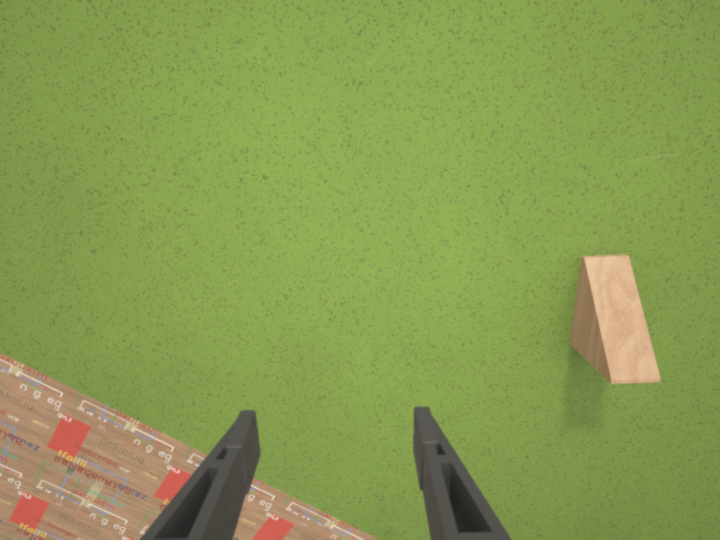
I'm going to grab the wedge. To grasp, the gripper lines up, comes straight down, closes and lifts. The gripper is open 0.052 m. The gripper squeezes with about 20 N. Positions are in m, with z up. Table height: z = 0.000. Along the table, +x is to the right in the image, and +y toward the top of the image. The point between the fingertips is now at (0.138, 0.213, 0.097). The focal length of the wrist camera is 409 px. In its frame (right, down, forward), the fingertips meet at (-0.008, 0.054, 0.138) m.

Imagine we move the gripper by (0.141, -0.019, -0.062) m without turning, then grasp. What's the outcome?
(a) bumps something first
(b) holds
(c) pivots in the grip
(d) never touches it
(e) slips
b
